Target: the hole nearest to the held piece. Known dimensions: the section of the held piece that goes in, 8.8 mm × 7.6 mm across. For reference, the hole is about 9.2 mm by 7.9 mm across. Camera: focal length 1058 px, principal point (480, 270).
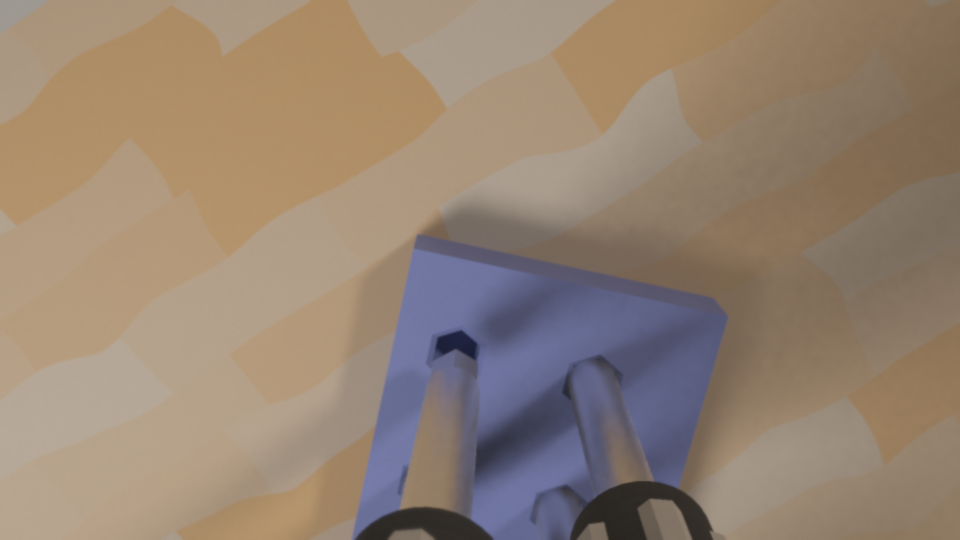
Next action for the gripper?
Turn the held piece 11.0 degrees clockwise, as seen from its tail end. Then guide it straight in.
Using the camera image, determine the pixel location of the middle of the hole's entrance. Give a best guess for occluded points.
(456, 355)
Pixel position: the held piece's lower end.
(455, 372)
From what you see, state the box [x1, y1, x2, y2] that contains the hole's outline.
[432, 332, 480, 377]
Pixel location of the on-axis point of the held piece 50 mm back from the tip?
(437, 503)
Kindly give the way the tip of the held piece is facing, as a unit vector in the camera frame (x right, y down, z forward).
[0.02, -0.23, 0.97]
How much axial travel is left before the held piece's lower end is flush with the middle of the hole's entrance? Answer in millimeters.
9 mm
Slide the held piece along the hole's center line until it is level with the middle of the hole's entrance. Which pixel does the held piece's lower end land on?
(456, 355)
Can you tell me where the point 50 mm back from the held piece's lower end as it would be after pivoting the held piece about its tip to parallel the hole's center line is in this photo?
(446, 508)
